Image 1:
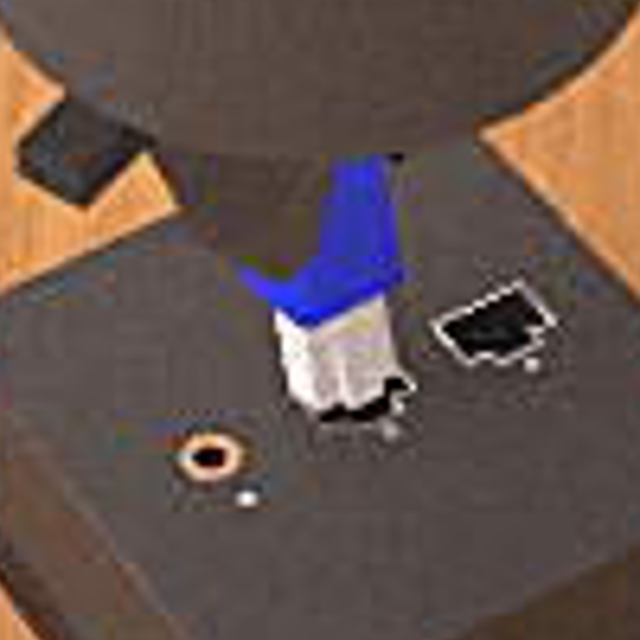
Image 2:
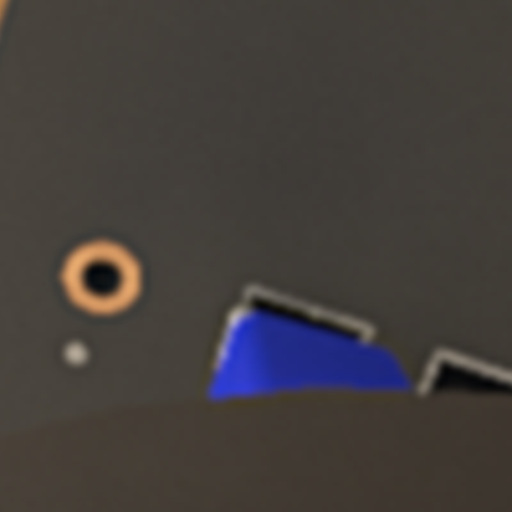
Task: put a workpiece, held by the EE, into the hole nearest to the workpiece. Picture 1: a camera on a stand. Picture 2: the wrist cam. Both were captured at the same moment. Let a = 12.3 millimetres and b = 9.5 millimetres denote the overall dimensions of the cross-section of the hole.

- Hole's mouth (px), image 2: (296, 342)
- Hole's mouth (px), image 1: (353, 389)
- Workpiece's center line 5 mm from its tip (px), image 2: (286, 368)

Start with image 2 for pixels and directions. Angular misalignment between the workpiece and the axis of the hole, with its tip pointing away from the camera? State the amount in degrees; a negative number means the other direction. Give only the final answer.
8

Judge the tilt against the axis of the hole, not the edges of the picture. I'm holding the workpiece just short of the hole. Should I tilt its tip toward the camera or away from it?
Toward the camera.
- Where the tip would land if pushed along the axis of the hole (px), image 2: (281, 341)
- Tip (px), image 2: (282, 352)
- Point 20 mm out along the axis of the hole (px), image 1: (343, 271)
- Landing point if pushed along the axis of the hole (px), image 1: (345, 396)
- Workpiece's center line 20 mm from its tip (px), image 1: (319, 250)
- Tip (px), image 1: (343, 382)
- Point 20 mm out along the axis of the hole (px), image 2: (306, 441)

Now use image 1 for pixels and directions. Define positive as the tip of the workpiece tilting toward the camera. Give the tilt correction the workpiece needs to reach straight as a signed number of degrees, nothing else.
-8

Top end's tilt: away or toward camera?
away

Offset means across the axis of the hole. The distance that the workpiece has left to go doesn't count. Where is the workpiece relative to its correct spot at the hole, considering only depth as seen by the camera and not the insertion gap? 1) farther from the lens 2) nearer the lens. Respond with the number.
2

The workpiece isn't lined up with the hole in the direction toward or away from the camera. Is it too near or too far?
Too near
